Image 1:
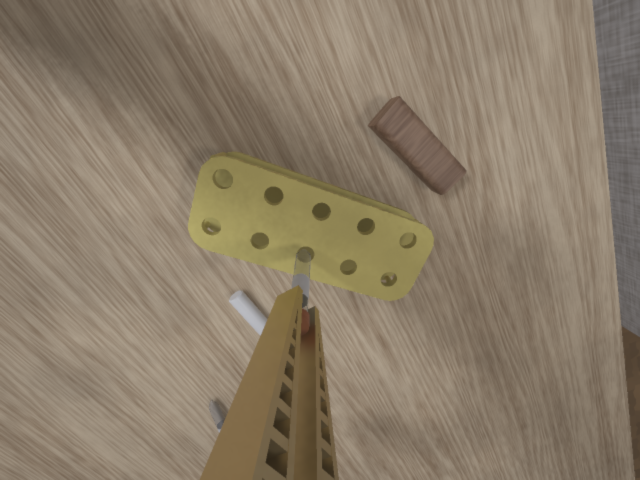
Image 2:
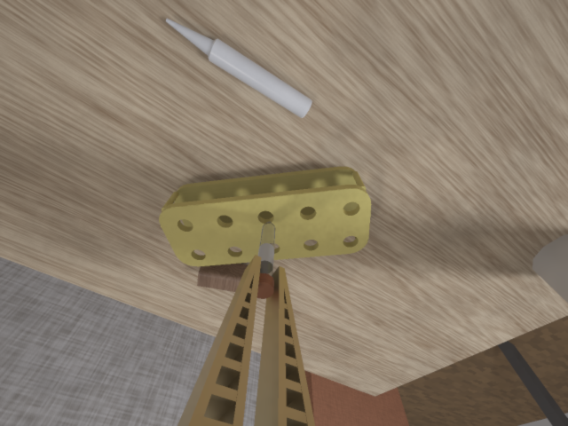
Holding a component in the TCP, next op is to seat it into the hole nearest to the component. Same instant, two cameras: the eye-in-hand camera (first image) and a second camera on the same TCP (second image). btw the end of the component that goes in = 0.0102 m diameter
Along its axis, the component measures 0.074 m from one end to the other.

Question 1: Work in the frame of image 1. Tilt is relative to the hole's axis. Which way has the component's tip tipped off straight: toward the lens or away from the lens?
Toward the lens, by 5.9°.
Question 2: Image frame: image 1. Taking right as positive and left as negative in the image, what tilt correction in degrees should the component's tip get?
-4.3°
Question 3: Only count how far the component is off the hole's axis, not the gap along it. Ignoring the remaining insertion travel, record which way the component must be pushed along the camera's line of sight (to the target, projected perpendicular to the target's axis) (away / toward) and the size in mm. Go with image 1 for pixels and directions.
Away, 4.3 mm
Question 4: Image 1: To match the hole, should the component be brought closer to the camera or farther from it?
Farther
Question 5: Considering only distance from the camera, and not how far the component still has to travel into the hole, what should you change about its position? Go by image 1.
Move it farther from the camera
